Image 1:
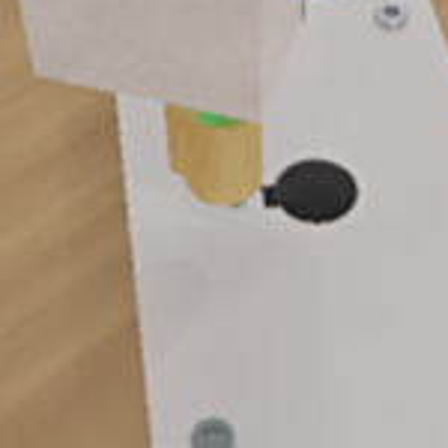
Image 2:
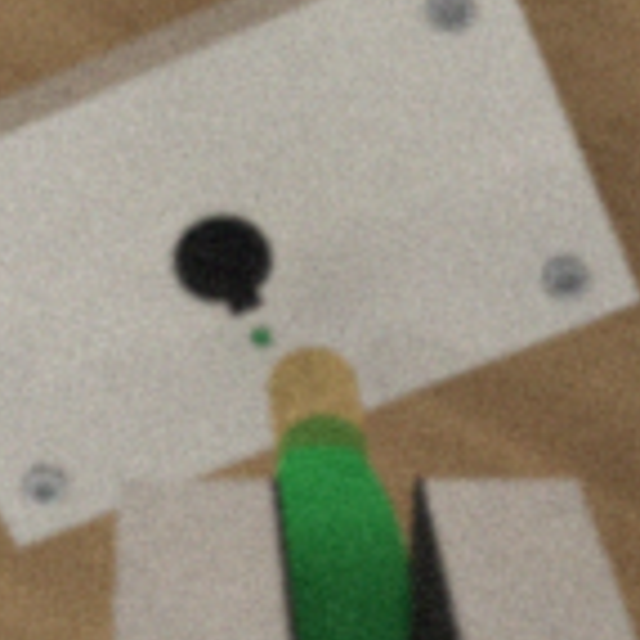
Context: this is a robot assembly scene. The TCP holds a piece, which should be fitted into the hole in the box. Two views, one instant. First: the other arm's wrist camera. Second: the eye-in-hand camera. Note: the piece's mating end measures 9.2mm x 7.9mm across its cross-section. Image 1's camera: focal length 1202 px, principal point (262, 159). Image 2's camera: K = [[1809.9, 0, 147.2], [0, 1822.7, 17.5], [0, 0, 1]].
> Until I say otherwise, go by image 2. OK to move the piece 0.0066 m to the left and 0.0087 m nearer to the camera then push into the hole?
No. Roll the piece 25 deg anticlockwise, as seen from its tail end. Then make that move, and guide it straight in.
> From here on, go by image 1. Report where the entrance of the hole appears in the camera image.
(316, 190)
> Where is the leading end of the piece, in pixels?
(223, 177)
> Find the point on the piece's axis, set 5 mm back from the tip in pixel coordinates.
(221, 142)
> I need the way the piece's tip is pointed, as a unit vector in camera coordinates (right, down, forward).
[0.00, 0.66, 0.75]
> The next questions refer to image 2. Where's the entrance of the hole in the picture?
(222, 260)
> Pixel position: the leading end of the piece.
(311, 383)
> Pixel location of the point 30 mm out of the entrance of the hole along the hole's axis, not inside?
(237, 448)
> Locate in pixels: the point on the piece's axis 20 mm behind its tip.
(333, 521)
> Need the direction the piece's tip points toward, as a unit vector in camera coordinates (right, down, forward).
[0.00, -0.35, 0.94]
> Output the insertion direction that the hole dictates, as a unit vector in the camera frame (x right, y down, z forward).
[0.00, -0.35, 0.94]
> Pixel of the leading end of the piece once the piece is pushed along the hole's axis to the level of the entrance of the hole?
(303, 335)
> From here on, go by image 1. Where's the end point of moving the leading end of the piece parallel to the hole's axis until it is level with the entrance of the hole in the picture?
(225, 229)
